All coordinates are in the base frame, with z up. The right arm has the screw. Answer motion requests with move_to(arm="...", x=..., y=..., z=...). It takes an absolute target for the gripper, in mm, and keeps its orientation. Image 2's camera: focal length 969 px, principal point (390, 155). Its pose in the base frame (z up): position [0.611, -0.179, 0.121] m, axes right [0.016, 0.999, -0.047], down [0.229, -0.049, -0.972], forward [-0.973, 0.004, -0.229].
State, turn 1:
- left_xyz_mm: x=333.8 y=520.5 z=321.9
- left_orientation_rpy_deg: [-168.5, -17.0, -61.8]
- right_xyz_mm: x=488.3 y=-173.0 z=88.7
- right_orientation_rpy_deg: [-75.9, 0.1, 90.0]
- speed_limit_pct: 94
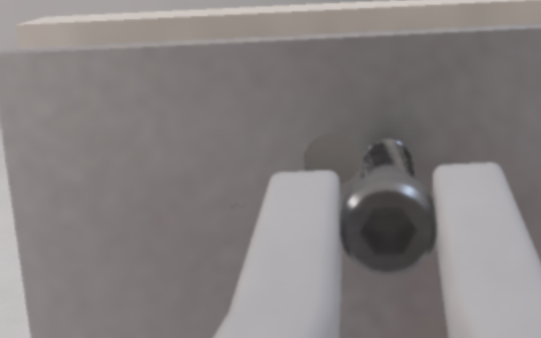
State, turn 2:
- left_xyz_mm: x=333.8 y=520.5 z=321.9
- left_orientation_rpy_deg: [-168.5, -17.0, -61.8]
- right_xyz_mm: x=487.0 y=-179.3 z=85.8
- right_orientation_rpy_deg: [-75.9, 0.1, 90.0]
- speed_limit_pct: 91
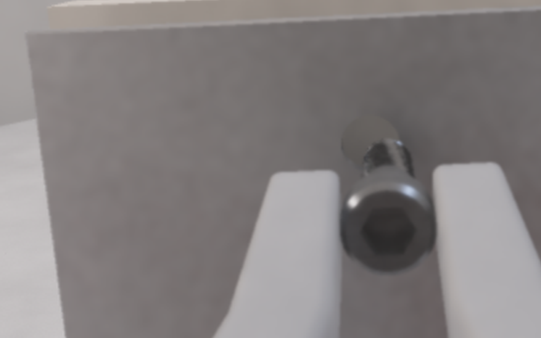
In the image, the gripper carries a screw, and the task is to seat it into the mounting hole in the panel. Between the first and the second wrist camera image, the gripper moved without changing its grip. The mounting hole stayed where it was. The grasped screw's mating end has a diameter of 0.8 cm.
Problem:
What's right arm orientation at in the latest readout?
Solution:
[-75.9, 0.1, 90.0]
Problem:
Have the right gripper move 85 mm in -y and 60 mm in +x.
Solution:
move_to(arm="right", x=547.0, y=-264.3, z=85.8)
